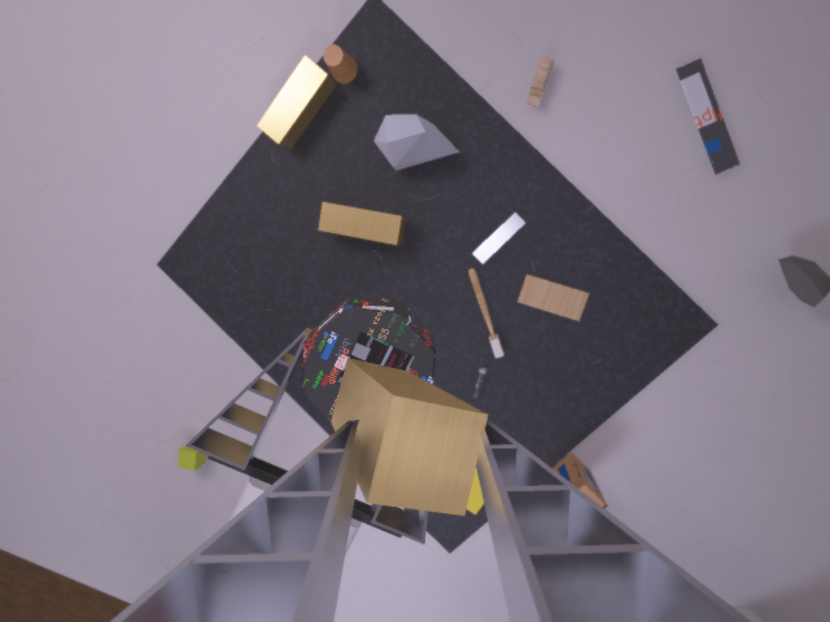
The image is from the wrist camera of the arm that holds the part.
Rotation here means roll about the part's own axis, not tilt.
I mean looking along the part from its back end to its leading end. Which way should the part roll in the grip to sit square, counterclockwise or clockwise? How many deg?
counterclockwise, 16 degrees

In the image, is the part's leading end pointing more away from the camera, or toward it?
away
